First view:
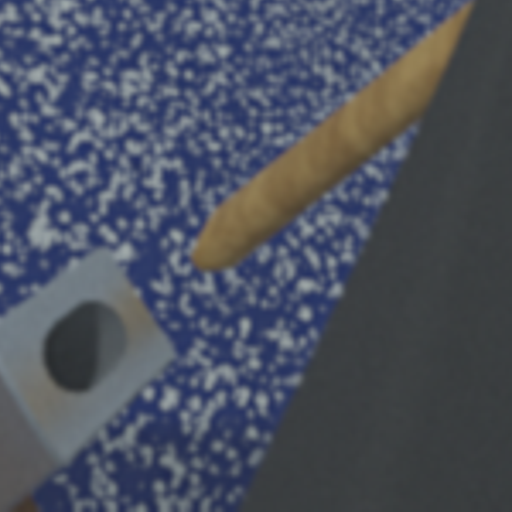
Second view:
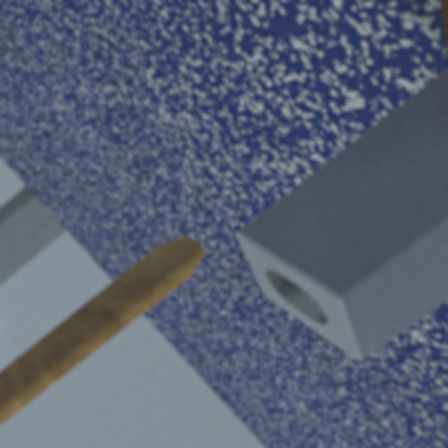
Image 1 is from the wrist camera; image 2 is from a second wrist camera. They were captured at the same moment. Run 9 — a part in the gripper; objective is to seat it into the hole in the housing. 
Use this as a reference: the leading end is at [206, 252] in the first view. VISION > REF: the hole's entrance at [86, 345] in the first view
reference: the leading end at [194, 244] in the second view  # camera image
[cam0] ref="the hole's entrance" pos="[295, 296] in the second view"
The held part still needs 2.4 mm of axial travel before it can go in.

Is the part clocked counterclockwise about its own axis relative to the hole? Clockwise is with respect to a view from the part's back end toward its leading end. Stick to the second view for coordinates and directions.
Yes
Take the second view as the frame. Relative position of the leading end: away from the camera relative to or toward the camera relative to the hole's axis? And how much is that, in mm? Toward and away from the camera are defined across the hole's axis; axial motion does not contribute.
Away, 11 mm
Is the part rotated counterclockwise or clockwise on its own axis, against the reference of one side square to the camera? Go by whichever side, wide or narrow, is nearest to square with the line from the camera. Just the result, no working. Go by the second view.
Clockwise
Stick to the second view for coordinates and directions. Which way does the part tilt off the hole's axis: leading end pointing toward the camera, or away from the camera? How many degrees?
Away, 2 deg
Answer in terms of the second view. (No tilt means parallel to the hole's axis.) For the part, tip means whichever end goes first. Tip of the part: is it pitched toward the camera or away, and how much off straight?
Away, 2°
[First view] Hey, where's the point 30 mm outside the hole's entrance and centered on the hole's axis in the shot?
[258, 196]
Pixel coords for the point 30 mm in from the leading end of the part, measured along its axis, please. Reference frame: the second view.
[45, 362]
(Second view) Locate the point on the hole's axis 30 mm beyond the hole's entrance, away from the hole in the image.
[119, 427]
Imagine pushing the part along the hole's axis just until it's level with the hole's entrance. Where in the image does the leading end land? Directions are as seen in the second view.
[206, 234]
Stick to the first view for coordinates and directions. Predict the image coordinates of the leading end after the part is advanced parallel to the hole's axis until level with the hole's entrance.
[194, 262]
